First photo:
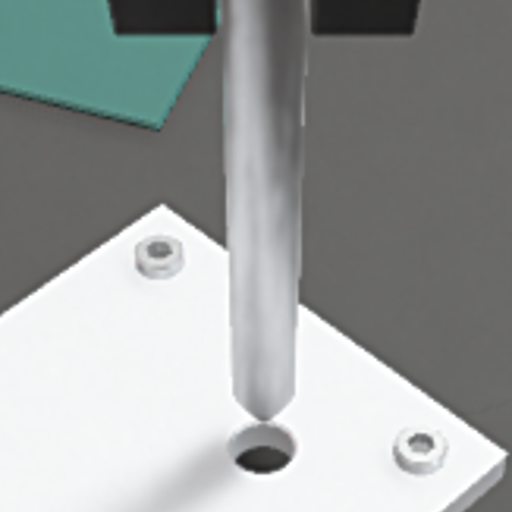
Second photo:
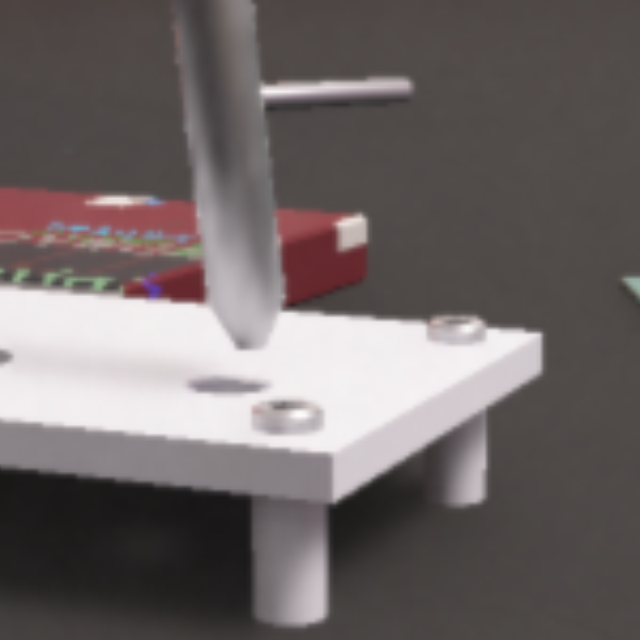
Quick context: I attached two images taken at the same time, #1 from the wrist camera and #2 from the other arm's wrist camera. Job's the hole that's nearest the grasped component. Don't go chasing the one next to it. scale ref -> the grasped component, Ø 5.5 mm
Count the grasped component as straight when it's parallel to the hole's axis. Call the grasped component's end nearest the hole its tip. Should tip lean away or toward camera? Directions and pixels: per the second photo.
toward

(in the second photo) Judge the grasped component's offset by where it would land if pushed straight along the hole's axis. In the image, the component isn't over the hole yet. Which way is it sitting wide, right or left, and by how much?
Right, 1.7 mm

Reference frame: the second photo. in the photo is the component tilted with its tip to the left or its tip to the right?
right

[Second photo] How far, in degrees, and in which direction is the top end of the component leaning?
5° to the left

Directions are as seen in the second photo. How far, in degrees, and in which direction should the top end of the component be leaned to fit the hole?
5° to the right
